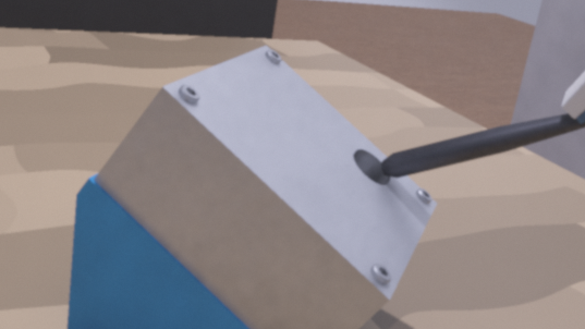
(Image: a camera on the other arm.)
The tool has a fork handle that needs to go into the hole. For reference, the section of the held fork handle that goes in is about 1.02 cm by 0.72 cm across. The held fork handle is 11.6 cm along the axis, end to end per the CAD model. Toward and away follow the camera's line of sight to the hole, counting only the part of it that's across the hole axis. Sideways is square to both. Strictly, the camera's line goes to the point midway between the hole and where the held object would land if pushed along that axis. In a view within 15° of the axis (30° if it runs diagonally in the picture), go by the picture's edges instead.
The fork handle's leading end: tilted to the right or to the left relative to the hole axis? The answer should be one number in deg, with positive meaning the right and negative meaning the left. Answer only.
-32
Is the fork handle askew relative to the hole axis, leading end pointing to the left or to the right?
left
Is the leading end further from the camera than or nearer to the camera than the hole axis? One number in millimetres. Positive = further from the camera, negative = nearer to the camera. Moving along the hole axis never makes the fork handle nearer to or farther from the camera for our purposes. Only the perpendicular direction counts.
2.8
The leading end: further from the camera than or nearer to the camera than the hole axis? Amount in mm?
further, 2.8 mm
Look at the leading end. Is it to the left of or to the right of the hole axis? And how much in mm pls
right, 3.1 mm
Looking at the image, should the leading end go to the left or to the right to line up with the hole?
left
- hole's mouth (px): (372, 166)
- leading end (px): (383, 168)
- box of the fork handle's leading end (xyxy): [381, 160, 385, 175]
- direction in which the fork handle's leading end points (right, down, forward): [-0.93, 0.25, 0.26]
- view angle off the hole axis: 67°
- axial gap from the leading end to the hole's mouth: 1.3 mm
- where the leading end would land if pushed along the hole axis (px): (381, 171)
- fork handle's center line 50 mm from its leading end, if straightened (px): (488, 58)
